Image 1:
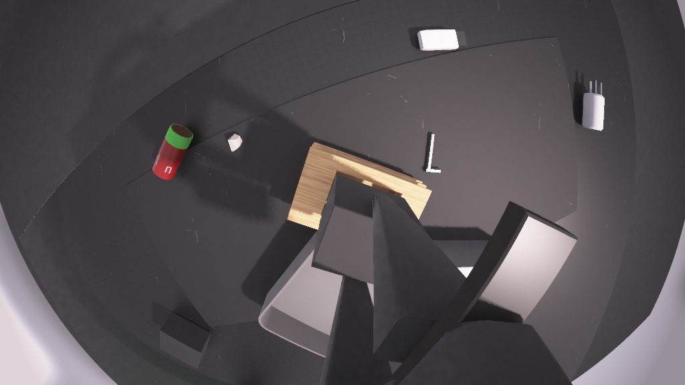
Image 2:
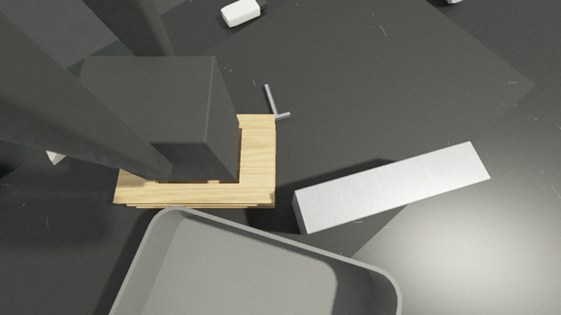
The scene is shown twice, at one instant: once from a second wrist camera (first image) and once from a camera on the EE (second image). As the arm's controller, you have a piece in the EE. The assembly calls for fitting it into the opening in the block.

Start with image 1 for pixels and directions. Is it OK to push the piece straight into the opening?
Yes. It's lined up and straight, so slide it straight in.

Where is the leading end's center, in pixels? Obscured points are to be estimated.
(361, 209)

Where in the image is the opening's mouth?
(361, 205)

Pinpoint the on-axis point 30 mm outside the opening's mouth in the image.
(364, 220)

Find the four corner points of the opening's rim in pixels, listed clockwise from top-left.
(336, 170), (402, 193), (383, 236), (320, 216)

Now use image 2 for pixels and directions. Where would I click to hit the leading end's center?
(195, 150)

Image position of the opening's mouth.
(200, 154)

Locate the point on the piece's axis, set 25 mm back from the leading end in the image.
(180, 136)

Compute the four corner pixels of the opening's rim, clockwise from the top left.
(163, 127), (242, 127), (239, 183), (154, 183)

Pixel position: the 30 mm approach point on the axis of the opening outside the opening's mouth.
(184, 138)

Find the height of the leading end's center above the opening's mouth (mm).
9 mm

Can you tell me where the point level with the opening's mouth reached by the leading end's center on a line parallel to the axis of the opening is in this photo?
(200, 155)

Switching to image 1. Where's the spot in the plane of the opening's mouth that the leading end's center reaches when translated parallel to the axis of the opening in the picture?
(361, 205)
